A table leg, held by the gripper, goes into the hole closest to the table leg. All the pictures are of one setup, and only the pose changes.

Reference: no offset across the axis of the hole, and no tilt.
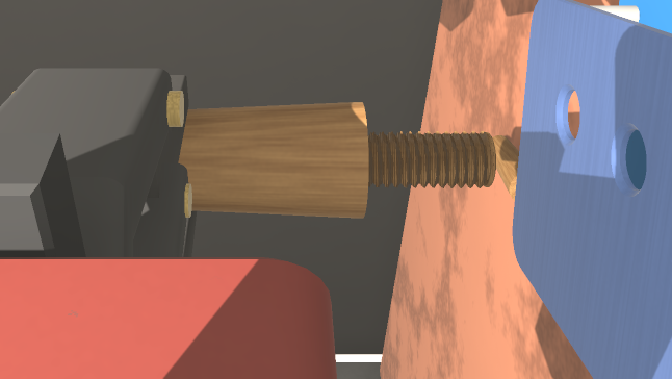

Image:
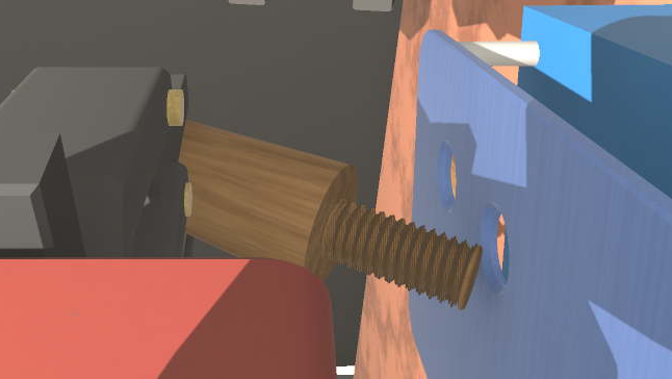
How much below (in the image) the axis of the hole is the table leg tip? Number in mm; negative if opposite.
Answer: 4.2
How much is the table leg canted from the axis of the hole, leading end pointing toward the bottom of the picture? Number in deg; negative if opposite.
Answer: 21
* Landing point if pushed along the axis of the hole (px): [489, 278]
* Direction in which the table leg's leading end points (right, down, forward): [0.88, 0.26, -0.39]
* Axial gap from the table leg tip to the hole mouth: 2.4 mm

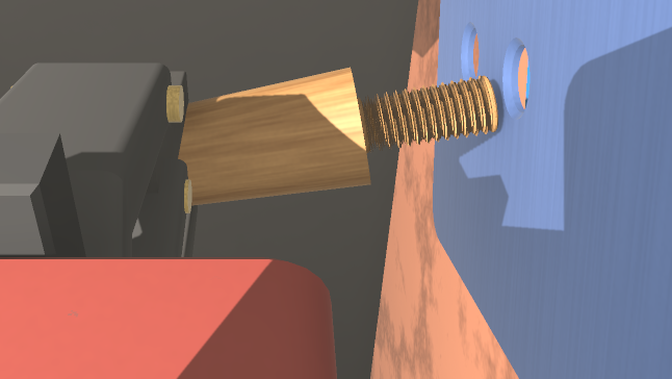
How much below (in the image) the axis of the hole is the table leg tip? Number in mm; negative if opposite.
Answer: 4.0
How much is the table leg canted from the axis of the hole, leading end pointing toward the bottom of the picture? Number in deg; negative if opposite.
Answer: -10
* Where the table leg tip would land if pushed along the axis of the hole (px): [500, 103]
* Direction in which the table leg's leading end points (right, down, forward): [0.98, -0.17, -0.08]
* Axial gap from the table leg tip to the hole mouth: 1.6 mm
